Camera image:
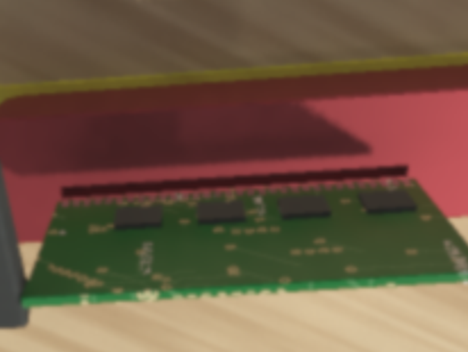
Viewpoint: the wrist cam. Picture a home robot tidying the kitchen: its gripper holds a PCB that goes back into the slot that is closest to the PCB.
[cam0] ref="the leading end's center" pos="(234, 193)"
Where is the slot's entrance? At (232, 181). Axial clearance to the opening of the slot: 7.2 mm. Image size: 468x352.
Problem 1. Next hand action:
It's lined up and straight, so slide it straight in.
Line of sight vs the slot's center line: 15.3 degrees
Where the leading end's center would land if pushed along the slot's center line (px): (232, 183)
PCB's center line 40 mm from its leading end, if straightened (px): (247, 270)
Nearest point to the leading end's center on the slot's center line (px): (234, 192)
